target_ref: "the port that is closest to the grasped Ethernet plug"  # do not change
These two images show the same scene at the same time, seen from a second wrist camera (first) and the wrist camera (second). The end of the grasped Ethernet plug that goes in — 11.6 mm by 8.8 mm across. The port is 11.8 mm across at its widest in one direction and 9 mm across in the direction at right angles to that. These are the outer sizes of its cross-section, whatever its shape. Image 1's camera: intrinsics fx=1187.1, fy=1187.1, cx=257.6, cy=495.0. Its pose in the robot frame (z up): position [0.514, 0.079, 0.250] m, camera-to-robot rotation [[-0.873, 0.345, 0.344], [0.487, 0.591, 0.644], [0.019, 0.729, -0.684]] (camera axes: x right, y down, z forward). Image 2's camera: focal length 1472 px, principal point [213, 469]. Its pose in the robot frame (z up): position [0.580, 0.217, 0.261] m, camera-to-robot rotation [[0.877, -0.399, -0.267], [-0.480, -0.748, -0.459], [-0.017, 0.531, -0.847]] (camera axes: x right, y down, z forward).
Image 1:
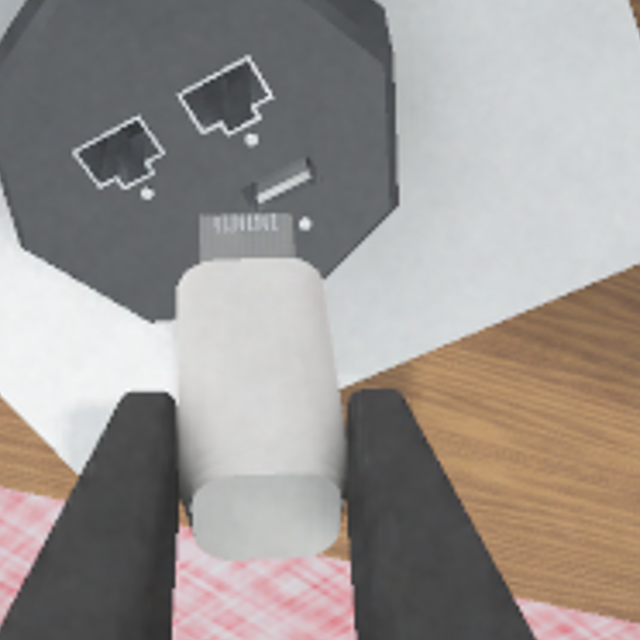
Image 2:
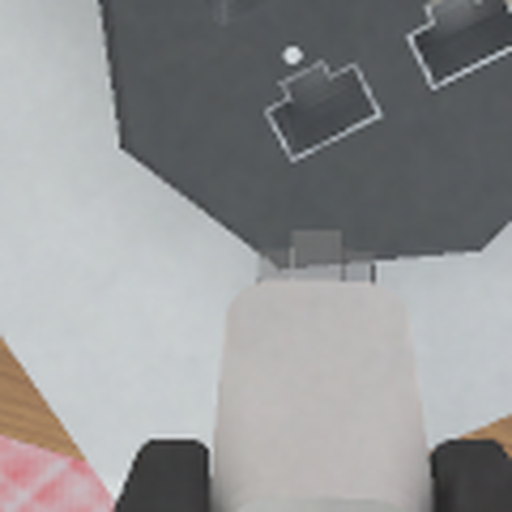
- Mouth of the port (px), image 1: [225, 95]
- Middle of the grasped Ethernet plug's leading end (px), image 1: [245, 235]
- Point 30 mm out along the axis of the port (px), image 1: [225, 205]
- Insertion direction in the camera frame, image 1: [-0.02, -0.73, 0.68]
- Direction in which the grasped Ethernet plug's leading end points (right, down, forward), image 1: [-0.05, -0.72, 0.69]
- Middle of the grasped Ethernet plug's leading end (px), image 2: [314, 278]
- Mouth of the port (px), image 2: [322, 112]
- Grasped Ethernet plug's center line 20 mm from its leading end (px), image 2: [316, 373]
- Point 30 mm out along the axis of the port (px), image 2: [335, 202]
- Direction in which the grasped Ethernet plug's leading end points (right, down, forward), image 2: [0.05, -0.54, 0.84]
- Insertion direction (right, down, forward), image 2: [0.02, -0.53, 0.85]
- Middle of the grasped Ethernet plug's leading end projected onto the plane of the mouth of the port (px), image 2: [300, 138]
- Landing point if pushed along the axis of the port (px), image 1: [242, 74]
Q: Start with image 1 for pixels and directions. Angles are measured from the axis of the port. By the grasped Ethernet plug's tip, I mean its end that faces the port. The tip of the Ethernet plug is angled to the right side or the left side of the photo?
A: It is angled to the left side.
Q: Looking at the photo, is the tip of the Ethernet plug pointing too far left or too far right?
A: It's pointing too far left.
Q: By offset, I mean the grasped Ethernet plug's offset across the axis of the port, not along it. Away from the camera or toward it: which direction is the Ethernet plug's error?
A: Toward the camera.
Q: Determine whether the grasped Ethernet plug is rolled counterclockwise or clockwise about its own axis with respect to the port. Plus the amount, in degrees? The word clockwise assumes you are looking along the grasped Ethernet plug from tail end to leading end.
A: Clockwise, 29°
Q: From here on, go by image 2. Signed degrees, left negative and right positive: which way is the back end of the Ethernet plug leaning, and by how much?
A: -2°
